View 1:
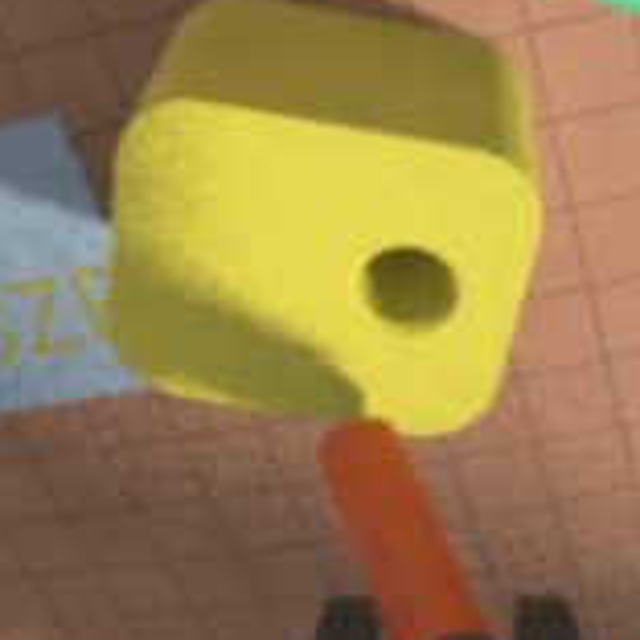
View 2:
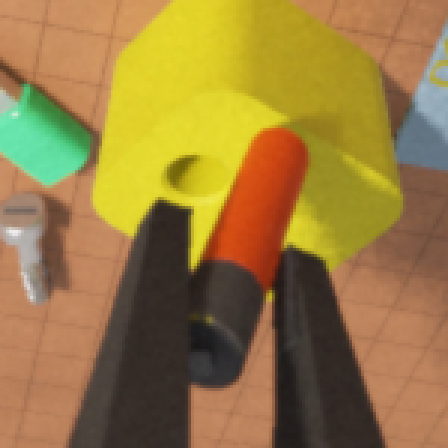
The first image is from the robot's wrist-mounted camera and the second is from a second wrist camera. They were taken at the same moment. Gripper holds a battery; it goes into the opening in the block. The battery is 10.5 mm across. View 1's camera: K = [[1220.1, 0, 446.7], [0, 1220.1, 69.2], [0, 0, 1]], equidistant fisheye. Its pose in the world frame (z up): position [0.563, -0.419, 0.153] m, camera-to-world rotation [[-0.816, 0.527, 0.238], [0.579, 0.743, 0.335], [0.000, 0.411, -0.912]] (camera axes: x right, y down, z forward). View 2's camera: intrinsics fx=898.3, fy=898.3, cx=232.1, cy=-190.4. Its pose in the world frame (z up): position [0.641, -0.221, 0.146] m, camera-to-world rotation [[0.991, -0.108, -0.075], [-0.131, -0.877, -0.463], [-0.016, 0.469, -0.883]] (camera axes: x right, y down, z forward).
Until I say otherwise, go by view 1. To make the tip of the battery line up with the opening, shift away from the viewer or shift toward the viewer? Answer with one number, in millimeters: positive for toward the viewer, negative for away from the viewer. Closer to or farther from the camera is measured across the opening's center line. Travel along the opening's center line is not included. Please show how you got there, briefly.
View 1: tip at (357, 444), opening at (404, 290)
View 2: tip at (279, 154), opening at (197, 180)
Let g be the gap along the axis, d the offset away from view 1's camera, and s the offset to the right in view 1
s ≈ -4.4 mm
In view 1 it looks 19.5 mm out along the axis: 0.57 g + 0.82 d + 0.02 s = 19.5
In view 2 it looks -4.7 mm out along the axis: 0.77 g - 0.55 d - 0.31 s = -4.7
Solving: g = 6.1 mm, d = 19.6 mm
Answer: +19.6
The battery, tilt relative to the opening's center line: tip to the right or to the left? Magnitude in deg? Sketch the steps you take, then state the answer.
Tip at (357, 444)
30 mm back along its center line: (439, 637)
If it were straight, that would be at (340, 629)
The difference has a component of 100.1 px to the right
At about 9.43 px/mm, that's 100.1 / 9.43 = 10.6 mm
Its tail end leans asin(10.6 / 30) = 21° that way, so its tip points to the left
Answer: Left, 21°
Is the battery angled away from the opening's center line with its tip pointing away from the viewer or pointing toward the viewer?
Toward
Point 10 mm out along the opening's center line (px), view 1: (402, 340)
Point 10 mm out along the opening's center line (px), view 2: (194, 228)
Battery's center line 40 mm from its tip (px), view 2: (212, 330)
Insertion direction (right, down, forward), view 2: [0.02, -0.47, 0.88]
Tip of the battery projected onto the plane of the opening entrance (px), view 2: (278, 125)
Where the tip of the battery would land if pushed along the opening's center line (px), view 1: (359, 412)
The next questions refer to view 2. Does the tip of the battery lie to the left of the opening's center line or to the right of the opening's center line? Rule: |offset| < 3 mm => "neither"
Right
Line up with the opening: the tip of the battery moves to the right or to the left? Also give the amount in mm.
Left, 14.2 mm
